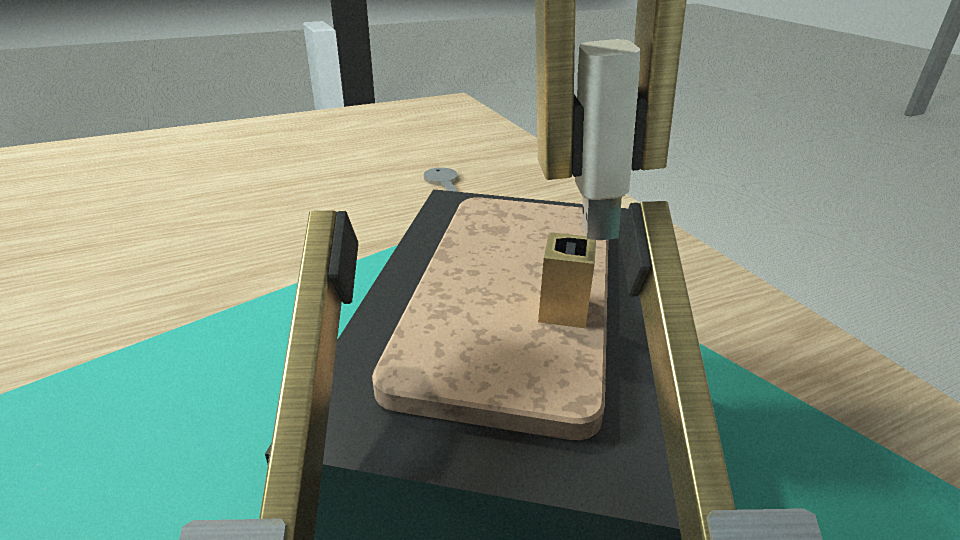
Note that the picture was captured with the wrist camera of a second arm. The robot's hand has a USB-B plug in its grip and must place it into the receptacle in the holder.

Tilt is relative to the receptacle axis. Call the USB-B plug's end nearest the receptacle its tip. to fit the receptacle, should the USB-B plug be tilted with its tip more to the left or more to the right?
left

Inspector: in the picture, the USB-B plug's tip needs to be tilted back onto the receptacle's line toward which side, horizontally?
Left

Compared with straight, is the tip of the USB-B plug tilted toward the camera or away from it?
The tip is tilted 3° away from the camera.

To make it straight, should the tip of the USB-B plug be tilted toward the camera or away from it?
The tip should be tilted 3° toward the camera.

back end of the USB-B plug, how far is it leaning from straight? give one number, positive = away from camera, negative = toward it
-3°

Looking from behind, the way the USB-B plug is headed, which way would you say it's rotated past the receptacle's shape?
Counterclockwise.

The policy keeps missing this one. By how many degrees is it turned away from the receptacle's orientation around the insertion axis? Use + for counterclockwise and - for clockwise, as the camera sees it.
16°

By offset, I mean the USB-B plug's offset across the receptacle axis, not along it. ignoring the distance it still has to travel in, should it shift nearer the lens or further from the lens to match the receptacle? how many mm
nearer the lens, 2.2 mm

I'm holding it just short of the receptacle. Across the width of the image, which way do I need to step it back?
To the left.
